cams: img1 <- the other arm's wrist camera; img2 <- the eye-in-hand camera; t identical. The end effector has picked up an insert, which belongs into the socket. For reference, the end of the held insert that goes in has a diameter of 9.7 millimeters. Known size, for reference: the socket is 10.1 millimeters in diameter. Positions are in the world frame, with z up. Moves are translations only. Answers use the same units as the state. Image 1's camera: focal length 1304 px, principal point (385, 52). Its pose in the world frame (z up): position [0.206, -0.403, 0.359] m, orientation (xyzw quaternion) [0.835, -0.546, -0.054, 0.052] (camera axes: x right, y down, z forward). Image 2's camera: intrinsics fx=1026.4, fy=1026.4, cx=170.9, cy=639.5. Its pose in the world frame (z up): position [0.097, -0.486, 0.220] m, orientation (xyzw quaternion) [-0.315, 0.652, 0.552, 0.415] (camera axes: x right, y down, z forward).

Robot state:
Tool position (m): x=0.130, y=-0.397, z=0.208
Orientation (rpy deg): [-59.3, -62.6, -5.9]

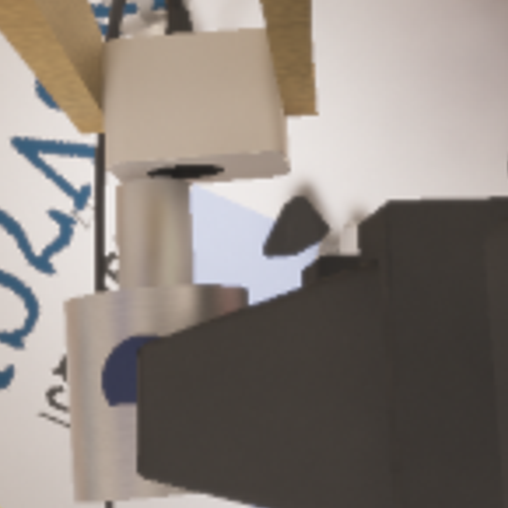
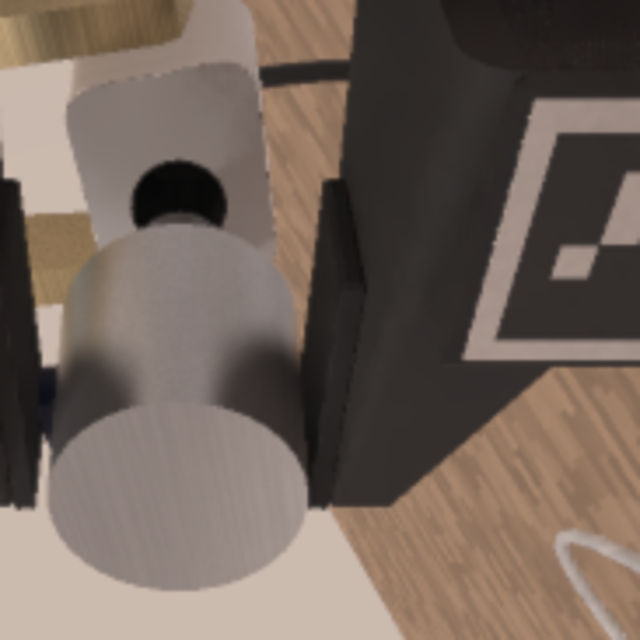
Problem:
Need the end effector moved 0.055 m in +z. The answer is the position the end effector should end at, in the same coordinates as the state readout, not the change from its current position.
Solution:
x=0.130, y=-0.397, z=0.263
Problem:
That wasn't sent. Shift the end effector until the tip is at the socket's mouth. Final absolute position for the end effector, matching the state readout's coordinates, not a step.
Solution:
x=0.133, y=-0.400, z=0.207
